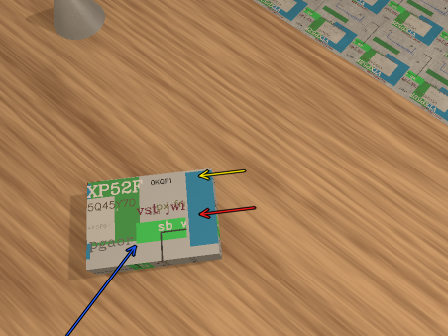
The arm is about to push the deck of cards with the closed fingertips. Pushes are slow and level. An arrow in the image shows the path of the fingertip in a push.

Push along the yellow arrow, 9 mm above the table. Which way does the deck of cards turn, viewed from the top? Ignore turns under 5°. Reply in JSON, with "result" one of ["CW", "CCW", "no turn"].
{"result": "CCW"}

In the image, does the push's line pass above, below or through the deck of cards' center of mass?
Above it

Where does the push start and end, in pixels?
From (244, 171) to (200, 176)
